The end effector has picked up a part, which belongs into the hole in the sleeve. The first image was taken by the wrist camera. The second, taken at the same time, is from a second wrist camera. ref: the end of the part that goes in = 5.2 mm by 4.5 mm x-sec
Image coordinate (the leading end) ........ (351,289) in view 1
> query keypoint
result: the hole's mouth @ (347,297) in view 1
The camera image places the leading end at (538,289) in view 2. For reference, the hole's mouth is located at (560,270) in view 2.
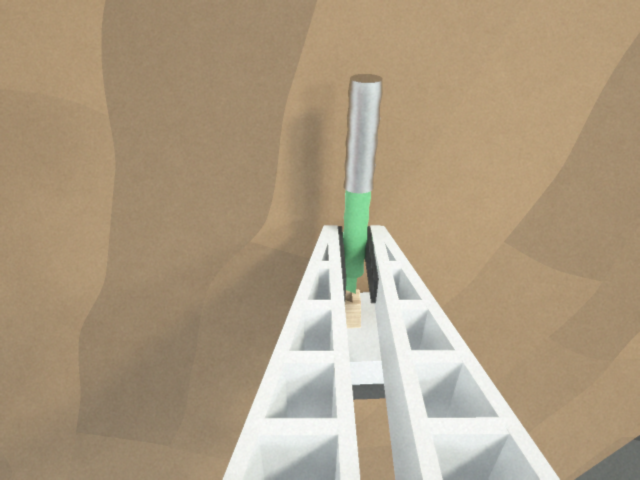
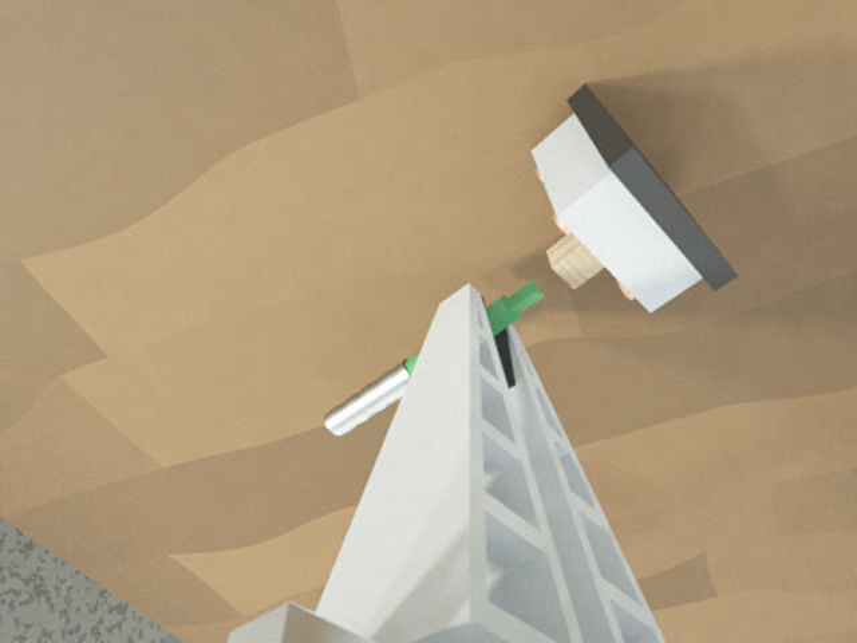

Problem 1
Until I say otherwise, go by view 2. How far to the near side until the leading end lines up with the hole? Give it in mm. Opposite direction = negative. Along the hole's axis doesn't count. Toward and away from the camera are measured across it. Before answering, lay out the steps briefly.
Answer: View 2: leading end at (538,289), hole at (560,270)
View 1: leading end at (351,289), hole at (347,297)
Let g be the gap along the axis, d the offset away from view 2's camera, and s the offset downward in view 2
s ≈ 0.5 mm
In view 2 it looks 7.3 mm out along the axis: 0.98 g - 0.22 d = 7.3
In view 1 it looks 2.8 mm out along the axis: 0.7 g + 0.58 d - 0.41 s = 2.8
Solving: g = 6.8 mm, d = -3.0 mm
Final answer: -3.0
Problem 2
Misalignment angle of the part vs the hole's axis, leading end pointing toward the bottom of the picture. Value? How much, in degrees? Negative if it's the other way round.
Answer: +3
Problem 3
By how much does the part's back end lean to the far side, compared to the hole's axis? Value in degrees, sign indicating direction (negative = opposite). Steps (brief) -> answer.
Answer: Leading end at (538,289)
50 mm back along its center line: (397,382)
If it were straight, that would be at (404,389)
The difference has a component of 2.2 px to the near side
At about 1.79 px/mm, that's 2.2 / 1.79 = 1.2 mm
Its back end leans asin(1.2 / 50) = 1° that way, so its leading end points to the far side
Final answer: -1
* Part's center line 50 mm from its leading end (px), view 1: (359,167)
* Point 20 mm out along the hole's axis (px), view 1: (346,256)
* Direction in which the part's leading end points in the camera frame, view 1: [-0.01, 0.79, 0.61]
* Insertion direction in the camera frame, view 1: [0.05, 0.78, 0.62]
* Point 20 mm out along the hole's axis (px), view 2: (501,314)
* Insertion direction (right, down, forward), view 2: [0.71, -0.57, -0.42]
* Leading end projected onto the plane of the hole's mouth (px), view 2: (559,273)
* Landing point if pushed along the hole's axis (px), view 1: (351,302)
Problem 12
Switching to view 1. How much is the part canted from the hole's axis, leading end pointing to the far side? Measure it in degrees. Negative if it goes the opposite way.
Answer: -1
